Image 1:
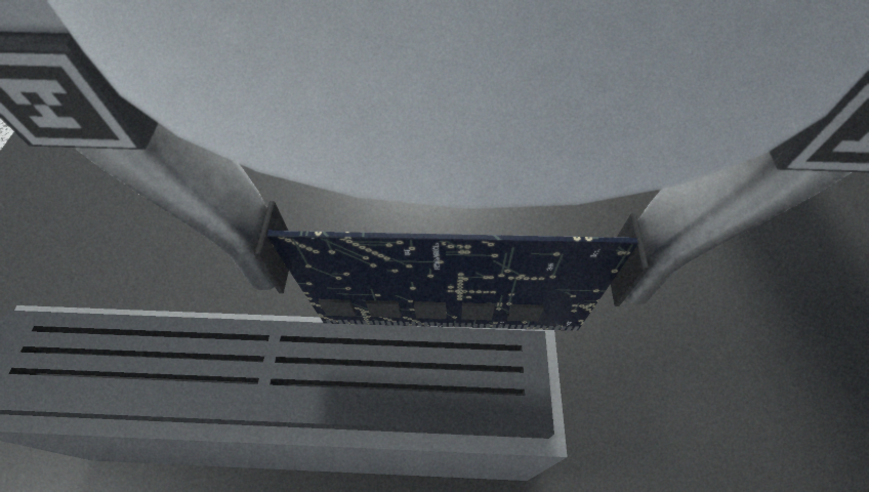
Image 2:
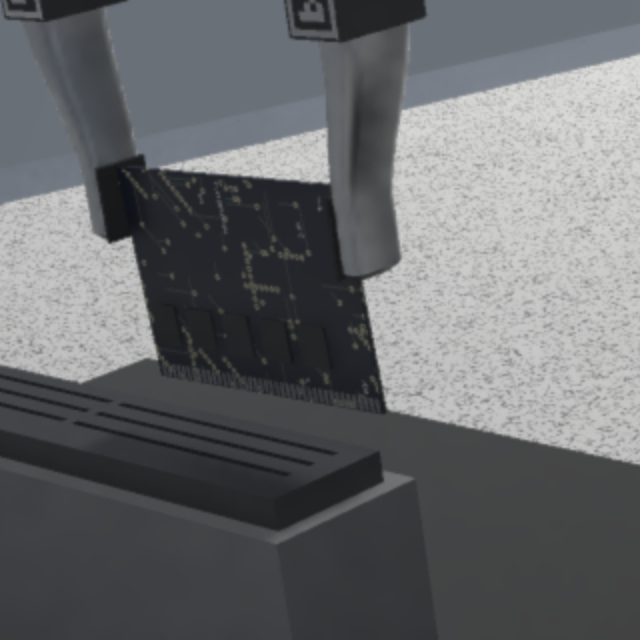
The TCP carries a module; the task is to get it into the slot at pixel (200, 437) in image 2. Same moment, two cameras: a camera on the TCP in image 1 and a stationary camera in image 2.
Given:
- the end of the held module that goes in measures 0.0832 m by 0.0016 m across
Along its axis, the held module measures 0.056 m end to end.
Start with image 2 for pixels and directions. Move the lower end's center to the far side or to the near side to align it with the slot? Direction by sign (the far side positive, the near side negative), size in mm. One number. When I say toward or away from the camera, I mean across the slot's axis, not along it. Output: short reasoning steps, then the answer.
Image 2: lower end at (269, 393), slot at (200, 437)
Image 1: lower end at (449, 324), slot at (398, 364)
Let g be the gap along the axis, d the offset away from image 2's camera, and s the offset to the right in image 2
s ≈ 18.5 mm
In image 2 it looks 7.8 mm out along the axis: 0.95 g + 0.32 d - 0.01 s = 7.8
In image 1 it looks 8.6 mm out along the axis: 0.31 g + 0.77 d + 0.56 s = 8.6
Solving: g = 10.6 mm, d = -6.6 mm
Final answer: 6.6

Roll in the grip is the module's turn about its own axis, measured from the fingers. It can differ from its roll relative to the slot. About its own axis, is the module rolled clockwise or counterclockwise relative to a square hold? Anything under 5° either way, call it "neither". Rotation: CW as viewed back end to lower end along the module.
neither

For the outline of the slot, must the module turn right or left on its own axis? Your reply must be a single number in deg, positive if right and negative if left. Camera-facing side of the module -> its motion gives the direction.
0

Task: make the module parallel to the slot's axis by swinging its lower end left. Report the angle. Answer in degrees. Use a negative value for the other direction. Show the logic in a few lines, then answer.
Lower end at (269, 393)
50 mm back along its center line: (229, 198)
If it were straight, that would be at (238, 197)
The difference has a component of 8.9 px left
At about 4.21 px/mm, that's 8.9 / 4.21 = 2.1 mm
Its back end leans asin(2.1 / 50) = 2° that way, so its lower end points right
Final answer: 2

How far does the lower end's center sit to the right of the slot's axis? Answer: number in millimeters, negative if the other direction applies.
18.5
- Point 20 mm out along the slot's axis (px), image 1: (394, 343)
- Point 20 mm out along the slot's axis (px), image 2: (187, 361)
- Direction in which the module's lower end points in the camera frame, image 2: [0.15, 0.94, 0.31]
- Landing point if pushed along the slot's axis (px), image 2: (275, 433)
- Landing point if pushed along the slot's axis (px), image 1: (448, 336)

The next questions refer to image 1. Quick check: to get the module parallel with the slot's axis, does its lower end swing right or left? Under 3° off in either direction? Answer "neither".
neither

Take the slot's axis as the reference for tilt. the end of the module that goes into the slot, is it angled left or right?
right
